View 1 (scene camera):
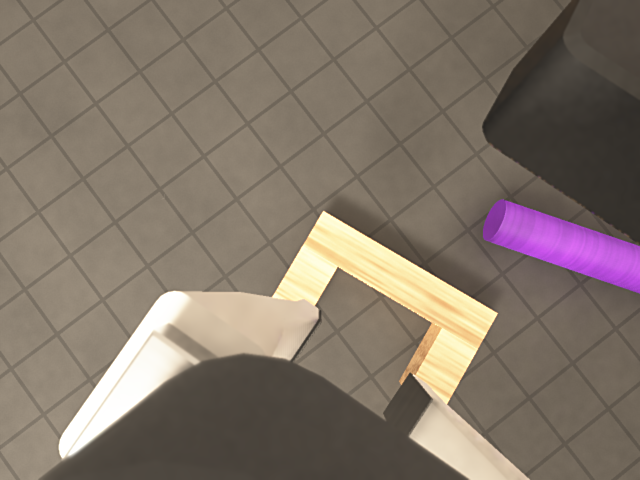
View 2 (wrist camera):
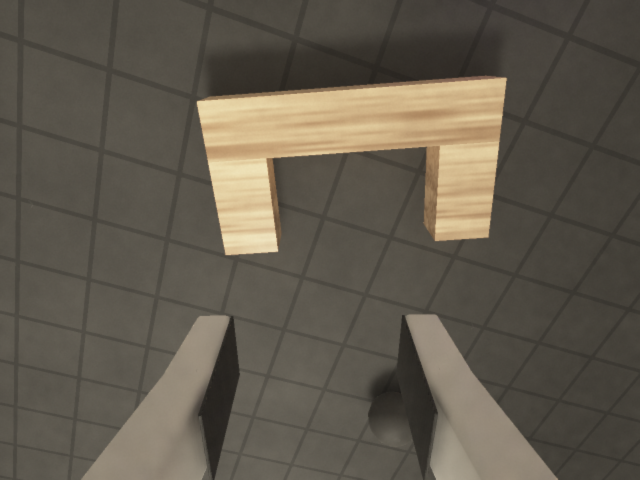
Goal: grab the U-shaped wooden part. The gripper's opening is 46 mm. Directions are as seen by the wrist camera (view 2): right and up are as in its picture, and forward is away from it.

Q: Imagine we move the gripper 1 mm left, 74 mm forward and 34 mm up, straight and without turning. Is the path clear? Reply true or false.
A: true
